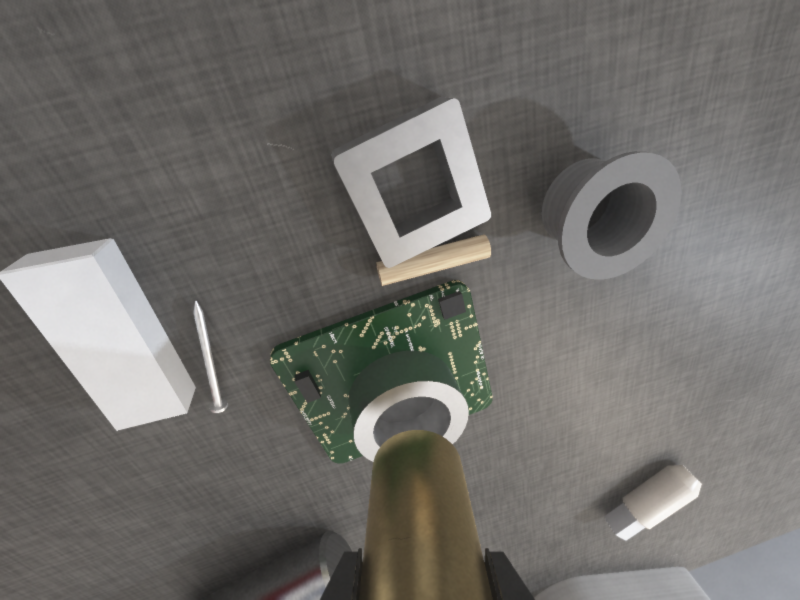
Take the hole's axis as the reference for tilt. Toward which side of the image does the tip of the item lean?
Right
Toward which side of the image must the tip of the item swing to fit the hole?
Left
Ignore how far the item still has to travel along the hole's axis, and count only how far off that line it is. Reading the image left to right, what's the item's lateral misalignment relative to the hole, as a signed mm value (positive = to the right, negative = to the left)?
-3 mm
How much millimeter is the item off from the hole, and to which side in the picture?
3 mm to the left
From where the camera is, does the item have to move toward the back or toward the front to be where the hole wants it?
back
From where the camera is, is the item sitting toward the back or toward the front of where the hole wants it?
front
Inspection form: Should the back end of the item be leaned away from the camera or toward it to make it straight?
The back end should be leaned 18° away from the camera.
